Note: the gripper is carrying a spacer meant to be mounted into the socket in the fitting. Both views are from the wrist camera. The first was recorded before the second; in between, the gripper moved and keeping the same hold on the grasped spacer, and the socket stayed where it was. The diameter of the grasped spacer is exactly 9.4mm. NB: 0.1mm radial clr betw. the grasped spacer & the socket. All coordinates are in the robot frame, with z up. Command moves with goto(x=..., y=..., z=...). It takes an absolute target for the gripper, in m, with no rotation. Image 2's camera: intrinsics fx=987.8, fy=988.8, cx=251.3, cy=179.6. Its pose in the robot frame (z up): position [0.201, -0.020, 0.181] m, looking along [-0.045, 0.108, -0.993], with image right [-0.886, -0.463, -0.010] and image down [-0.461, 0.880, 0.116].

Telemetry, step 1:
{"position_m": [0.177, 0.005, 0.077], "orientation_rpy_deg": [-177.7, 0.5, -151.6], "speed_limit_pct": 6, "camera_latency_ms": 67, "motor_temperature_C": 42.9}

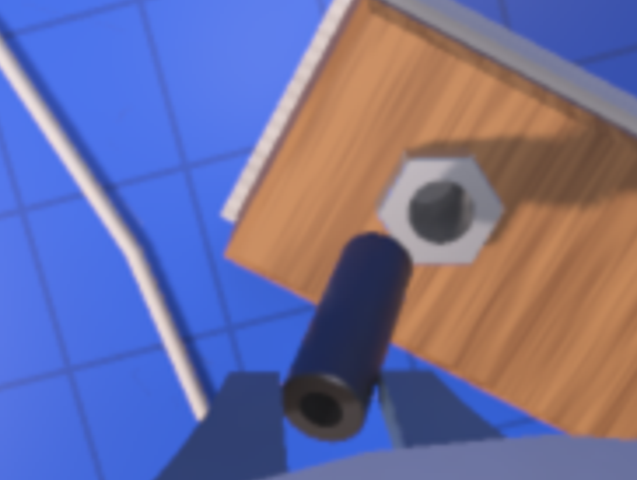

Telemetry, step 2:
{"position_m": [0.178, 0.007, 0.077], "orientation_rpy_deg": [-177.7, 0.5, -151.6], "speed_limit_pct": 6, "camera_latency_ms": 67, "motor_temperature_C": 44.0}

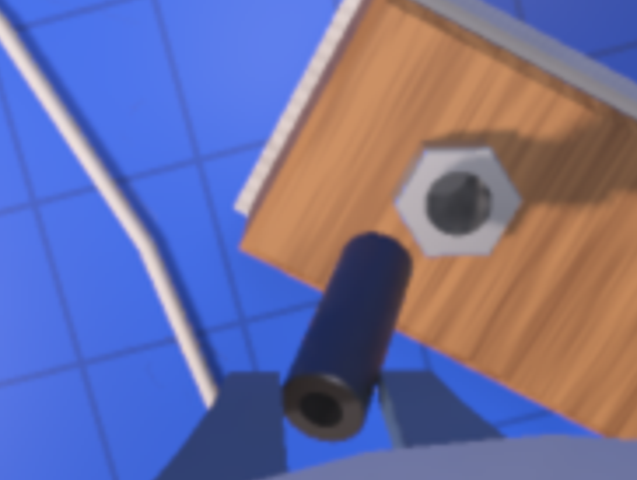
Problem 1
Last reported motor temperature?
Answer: 44.0 C
